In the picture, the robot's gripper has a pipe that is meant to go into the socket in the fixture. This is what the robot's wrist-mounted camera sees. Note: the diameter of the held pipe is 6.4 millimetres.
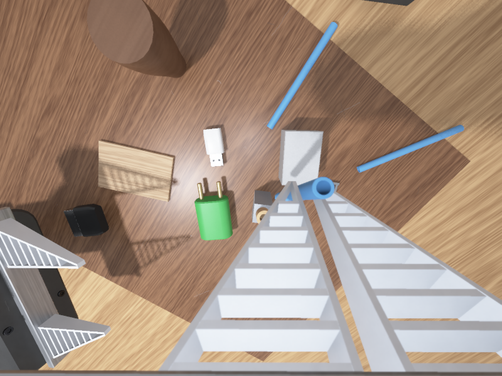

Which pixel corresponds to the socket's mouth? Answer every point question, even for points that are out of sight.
[264, 218]

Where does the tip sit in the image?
[279, 197]

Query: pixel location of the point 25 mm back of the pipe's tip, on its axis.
[284, 196]

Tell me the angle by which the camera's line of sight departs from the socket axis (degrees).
11.7

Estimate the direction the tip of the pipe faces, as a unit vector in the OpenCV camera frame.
[0.00, 0.07, 1.00]

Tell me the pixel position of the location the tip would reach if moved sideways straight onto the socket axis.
[265, 220]

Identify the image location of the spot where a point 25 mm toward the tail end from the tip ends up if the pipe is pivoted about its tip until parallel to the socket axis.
[284, 200]

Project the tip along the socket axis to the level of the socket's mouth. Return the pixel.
[277, 196]

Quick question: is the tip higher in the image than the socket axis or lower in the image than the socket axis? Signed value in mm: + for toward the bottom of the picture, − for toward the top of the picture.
-17.0

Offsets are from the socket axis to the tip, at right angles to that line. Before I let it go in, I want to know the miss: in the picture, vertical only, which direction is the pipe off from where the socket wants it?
Up

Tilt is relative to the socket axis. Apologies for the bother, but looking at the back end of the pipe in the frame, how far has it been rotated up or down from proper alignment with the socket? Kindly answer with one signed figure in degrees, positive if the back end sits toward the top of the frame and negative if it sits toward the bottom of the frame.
+6.8°

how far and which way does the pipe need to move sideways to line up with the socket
10.2 mm left
